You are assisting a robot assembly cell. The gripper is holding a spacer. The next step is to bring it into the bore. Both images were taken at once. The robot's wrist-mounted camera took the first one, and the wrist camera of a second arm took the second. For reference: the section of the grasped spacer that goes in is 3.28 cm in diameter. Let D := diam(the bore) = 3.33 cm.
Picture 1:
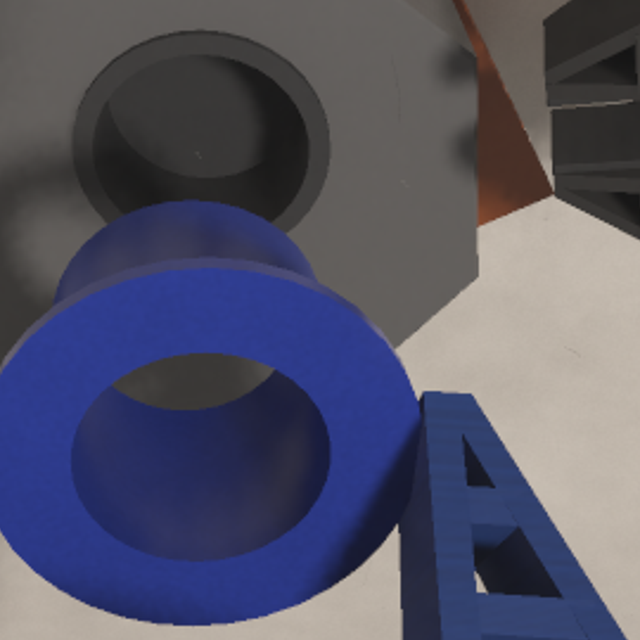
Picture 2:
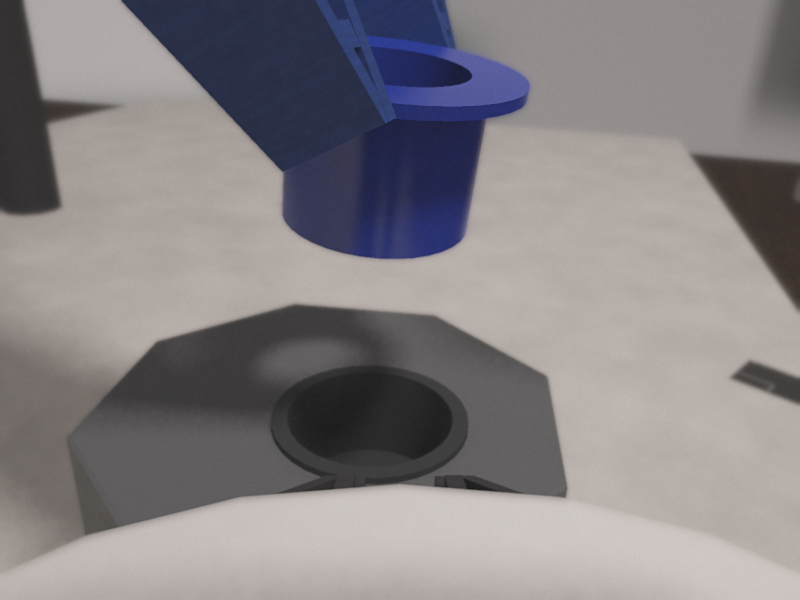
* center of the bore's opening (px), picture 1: (200, 154)
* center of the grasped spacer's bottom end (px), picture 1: (187, 322)
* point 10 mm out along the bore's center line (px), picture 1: (197, 187)
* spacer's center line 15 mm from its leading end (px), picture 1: (194, 396)
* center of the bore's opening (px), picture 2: (370, 414)
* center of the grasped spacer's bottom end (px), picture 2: (375, 215)
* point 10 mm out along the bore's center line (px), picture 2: (371, 371)
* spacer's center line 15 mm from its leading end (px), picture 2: (383, 132)
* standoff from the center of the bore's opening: 41.8 mm
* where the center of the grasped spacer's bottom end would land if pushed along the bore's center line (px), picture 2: (370, 414)
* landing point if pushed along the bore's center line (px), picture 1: (199, 154)

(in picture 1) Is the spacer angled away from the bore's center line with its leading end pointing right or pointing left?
left

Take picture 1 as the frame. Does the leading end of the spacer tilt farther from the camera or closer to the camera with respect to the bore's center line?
farther

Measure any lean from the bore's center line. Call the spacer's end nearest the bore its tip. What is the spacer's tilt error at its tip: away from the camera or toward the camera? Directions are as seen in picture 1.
The tip is off by 6° away from the camera.
